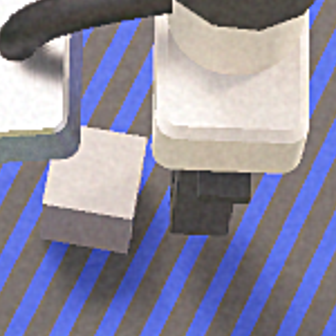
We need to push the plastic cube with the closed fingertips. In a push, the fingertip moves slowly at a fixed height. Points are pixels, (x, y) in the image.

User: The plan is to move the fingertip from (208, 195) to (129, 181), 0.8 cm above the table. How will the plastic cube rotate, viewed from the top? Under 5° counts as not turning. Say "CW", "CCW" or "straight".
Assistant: CCW
